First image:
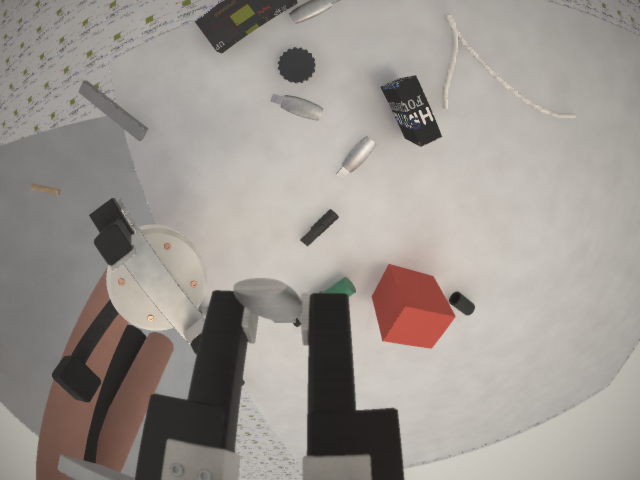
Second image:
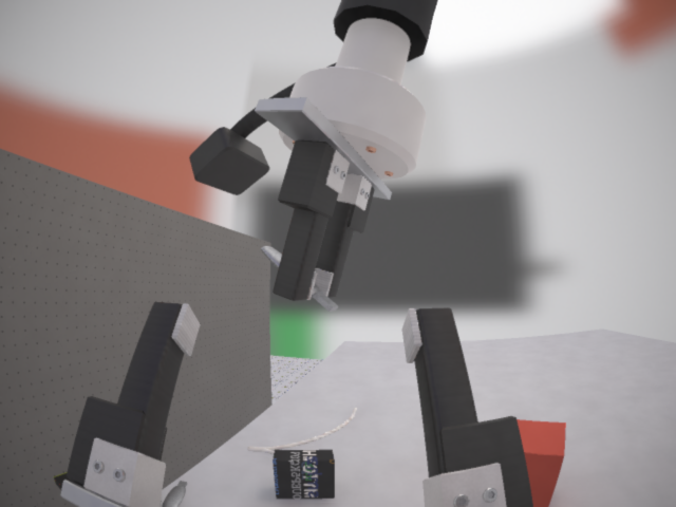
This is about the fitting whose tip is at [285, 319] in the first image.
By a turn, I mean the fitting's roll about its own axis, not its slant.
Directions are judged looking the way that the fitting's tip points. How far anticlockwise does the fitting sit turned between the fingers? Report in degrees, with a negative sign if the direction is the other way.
2
